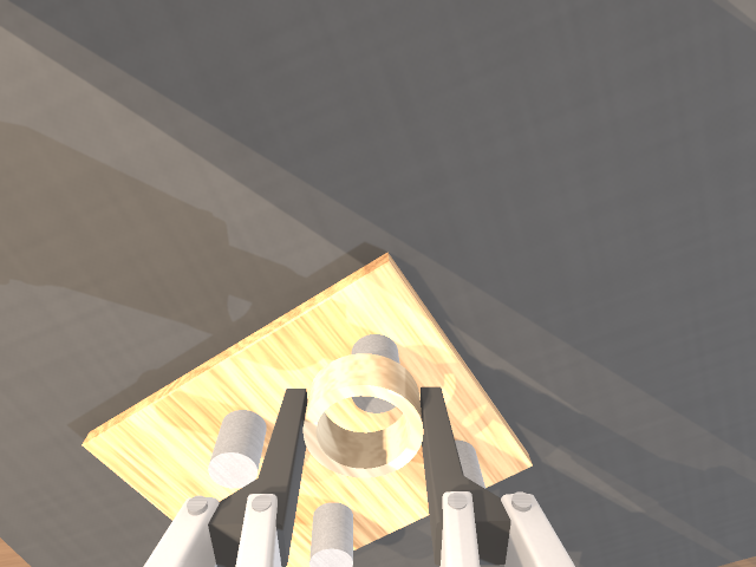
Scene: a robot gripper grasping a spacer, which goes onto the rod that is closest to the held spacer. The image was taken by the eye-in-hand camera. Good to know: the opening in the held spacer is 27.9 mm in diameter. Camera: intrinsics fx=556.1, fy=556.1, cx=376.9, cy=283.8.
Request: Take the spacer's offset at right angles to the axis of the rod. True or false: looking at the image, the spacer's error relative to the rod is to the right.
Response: False

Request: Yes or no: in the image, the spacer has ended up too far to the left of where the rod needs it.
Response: Yes

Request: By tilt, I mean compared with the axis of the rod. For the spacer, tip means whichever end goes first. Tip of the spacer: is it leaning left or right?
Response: Right.

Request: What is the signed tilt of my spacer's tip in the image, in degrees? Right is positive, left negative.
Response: 2°

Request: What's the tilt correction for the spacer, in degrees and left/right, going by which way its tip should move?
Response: 2° left
